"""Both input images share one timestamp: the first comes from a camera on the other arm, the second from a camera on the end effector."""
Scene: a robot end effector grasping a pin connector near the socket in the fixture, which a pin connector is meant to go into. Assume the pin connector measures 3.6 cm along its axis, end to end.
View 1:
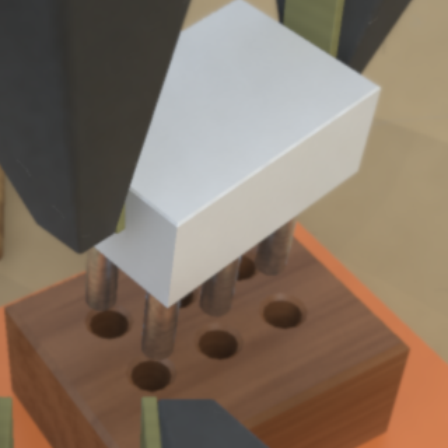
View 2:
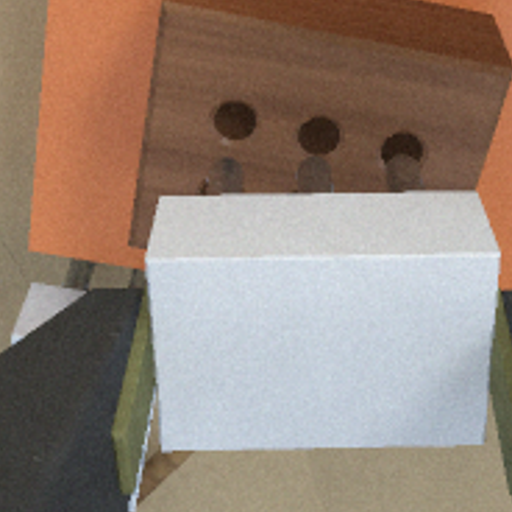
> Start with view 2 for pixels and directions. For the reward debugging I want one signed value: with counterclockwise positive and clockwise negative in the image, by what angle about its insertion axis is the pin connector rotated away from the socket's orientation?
12°

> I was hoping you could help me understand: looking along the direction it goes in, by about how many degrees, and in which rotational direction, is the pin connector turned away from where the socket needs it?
12° counterclockwise

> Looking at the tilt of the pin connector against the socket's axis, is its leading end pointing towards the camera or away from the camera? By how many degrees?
Away, 5 degrees

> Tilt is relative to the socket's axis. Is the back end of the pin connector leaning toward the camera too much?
Yes

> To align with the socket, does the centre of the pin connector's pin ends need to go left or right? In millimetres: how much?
Left, 0.6 mm

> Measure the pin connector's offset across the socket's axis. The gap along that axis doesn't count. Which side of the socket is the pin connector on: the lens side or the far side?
the far side

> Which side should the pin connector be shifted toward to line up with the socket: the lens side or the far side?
the lens side

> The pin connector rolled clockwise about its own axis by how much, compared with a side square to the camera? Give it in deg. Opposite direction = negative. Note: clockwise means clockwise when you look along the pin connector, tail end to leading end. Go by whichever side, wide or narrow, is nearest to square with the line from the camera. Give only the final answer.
3

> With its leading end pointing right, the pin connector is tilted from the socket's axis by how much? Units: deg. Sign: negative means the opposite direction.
-1
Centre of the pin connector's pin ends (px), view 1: (186, 281)
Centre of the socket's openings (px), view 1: (196, 316)
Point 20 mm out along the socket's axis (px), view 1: (203, 220)
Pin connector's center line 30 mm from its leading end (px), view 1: (206, 133)
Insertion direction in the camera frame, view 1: [0.03, 0.68, 0.73]
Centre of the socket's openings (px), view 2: (310, 175)
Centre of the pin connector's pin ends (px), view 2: (314, 211)
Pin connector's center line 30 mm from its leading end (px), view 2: (321, 329)
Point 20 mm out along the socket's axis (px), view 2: (310, 252)
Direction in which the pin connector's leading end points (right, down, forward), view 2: [-0.02, -0.44, 0.90]
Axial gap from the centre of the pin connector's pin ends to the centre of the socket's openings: 6.6 mm
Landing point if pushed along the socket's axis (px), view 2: (314, 187)
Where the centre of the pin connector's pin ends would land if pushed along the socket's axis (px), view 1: (184, 311)

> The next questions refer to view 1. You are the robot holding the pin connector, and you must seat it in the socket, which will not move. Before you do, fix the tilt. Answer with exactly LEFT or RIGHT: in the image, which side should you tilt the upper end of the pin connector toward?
LEFT

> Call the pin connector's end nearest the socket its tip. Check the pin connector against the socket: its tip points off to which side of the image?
Left
